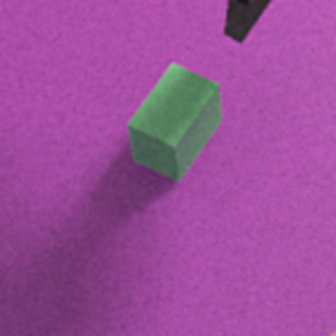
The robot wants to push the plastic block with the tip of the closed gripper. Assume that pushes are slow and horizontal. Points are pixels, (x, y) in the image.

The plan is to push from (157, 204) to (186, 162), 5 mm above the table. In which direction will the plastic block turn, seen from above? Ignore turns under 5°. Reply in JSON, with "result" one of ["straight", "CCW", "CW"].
{"result": "CCW"}
